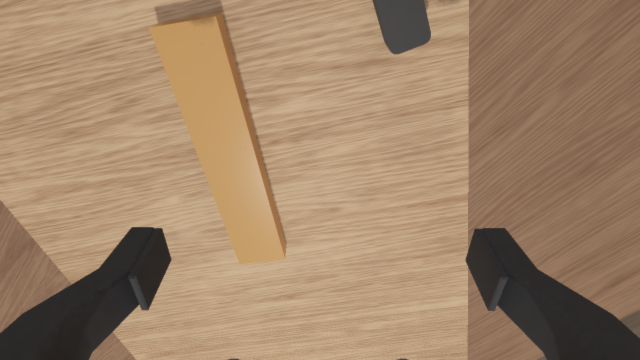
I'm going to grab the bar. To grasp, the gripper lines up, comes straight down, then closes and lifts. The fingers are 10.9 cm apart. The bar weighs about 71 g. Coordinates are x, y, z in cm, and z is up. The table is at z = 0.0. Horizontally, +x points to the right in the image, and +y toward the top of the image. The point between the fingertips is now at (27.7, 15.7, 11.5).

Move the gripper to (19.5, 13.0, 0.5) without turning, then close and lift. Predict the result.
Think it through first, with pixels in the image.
Open fingertips: (109, 157) and (277, 158)
Their height above the table: 0.5 cm
Way in: clear.
The fingers overlap it by 0.8 cm from their tips.
Width at the pads: 3.4 cm
Once gripped, the pads press on it head-on.
Weight: about 71 g
Center of mass: (232, 160), 0.1 cm horizontally from the middle of where it's gripped
The pads can hold that.
Answer: It's held firmly, and lifts cleanly.
